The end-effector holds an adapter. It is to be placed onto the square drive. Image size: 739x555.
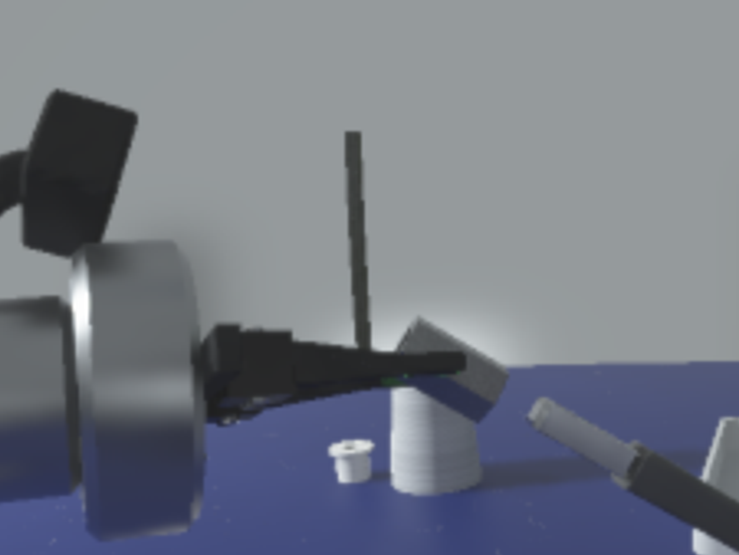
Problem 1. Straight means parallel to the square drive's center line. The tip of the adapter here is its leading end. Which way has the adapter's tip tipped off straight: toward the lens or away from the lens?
Toward the lens, by 7°.

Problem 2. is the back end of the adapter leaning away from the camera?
yes

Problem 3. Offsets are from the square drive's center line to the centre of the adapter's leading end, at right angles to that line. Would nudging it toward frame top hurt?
No

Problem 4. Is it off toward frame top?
No
